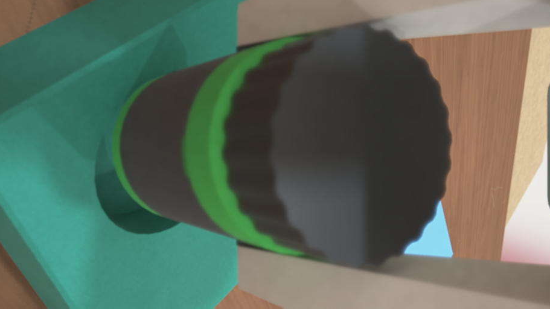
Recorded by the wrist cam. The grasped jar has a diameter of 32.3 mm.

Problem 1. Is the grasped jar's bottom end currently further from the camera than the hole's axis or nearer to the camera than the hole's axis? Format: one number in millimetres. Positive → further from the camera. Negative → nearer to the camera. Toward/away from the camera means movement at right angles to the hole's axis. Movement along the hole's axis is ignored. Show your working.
Leading end at (182, 146), hole at (171, 154)
Gap along the axis ≈ 6.6 mm
Pushed straight in, it lands at (163, 137)
Its miss has a component of 14.8 px nearer to the camera
Scale that way ≈ 3.08 px/mm
Offset = 14.8 / 3.08 = 4.8 mm
So: -4.8
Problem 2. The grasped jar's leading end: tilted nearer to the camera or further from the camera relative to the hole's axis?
further
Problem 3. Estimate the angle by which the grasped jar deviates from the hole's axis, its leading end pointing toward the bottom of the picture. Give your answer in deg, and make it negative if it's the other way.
9
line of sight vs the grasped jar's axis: 22°
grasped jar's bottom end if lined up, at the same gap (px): (189, 163)
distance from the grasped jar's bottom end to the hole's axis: 5.6 mm
